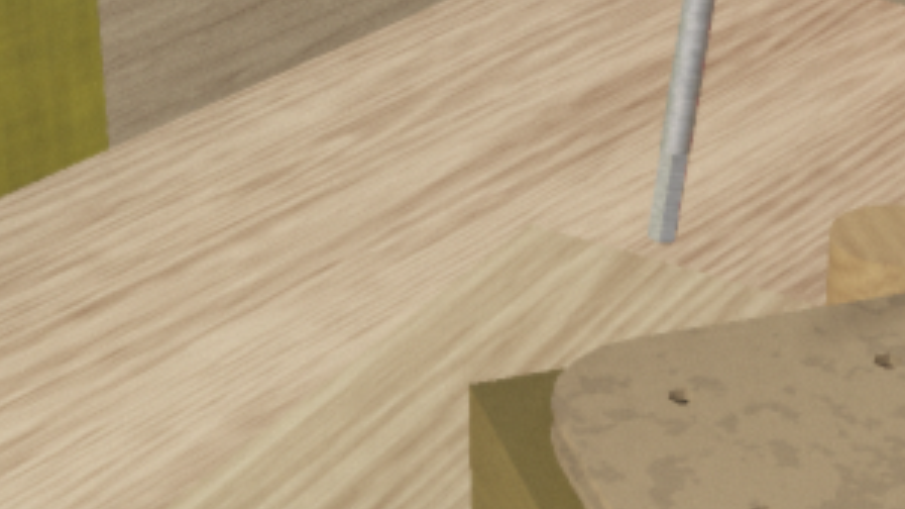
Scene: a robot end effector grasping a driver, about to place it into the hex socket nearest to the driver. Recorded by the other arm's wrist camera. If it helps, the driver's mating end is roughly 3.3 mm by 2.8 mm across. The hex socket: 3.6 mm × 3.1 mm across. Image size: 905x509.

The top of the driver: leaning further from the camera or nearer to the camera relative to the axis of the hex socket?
Further
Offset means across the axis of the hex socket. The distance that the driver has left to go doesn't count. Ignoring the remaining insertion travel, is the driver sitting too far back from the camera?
No.
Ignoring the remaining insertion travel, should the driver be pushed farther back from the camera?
Yes.
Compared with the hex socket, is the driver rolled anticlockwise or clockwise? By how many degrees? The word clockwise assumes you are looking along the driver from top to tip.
Can't tell exactly from this view: somewhere between 40° clockwise and 5° anticlockwise. A closer look or another angle would help.
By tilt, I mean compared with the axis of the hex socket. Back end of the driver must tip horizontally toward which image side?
Left
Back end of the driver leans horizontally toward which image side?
Right
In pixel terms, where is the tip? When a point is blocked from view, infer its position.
(661, 238)
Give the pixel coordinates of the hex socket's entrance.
(683, 396)
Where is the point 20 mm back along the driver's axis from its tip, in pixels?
(690, 56)
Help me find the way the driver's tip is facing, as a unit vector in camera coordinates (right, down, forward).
[-0.15, 0.93, 0.32]
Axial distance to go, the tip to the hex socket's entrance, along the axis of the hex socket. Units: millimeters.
23.2 mm
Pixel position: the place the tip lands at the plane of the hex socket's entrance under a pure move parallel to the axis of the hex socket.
(656, 428)
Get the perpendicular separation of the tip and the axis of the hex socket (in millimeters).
7.2 mm
